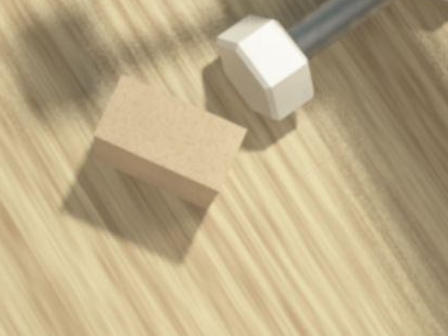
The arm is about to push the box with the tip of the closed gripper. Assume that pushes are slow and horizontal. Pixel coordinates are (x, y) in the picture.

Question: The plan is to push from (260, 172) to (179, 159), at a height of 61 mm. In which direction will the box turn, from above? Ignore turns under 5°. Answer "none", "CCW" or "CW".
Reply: CW
